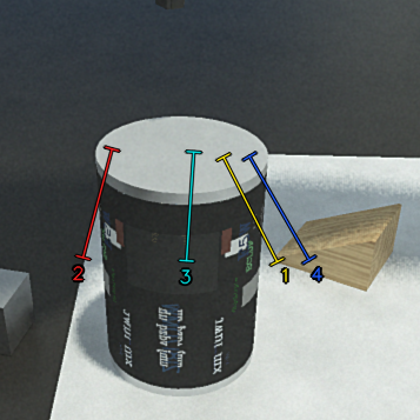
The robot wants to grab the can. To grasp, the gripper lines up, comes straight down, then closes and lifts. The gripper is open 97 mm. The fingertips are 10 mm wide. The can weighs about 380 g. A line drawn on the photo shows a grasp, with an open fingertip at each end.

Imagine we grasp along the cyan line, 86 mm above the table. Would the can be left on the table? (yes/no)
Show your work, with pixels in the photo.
Open fingertips: [193, 152] and [186, 260]
Way in: clear.
The fingers overlap it by 24 mm from their tips.
Width at the pads: 73 mm
Once gripped, the pads press on it head-on.
Weight: about 380 g
Center of mass: [182, 257], 4 mm horizontally from the middle of where it's gripped
The pads can hold that.
Answer: no
